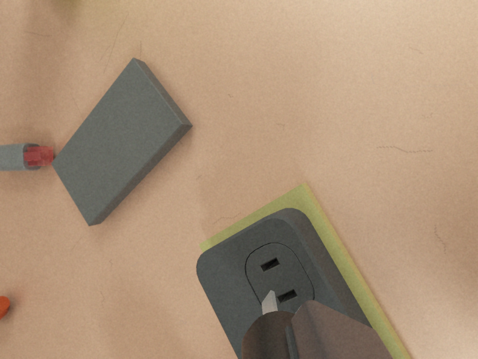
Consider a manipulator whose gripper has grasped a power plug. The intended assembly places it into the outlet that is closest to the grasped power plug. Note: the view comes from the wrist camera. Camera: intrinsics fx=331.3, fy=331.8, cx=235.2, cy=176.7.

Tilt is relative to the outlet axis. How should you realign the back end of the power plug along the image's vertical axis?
Tilt it up
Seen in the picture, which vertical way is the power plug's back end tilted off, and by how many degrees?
Down, 16°
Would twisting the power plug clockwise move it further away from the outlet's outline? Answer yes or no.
No
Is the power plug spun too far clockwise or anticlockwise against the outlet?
anticlockwise
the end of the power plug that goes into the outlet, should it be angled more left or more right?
right
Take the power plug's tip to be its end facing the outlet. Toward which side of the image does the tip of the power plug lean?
Left
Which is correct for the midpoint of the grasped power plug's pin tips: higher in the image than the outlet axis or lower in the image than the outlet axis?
lower
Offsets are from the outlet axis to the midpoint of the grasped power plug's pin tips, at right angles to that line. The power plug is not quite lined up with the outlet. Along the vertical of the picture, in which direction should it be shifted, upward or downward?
Upward
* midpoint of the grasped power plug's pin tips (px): [283, 304]
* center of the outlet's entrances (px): [278, 281]
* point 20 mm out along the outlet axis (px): [259, 301]
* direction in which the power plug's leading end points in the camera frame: [0.00, -0.32, 0.95]
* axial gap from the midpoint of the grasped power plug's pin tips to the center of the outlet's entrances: 4.3 mm
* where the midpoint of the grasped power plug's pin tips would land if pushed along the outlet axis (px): [286, 299]
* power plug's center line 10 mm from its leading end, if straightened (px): [274, 315]
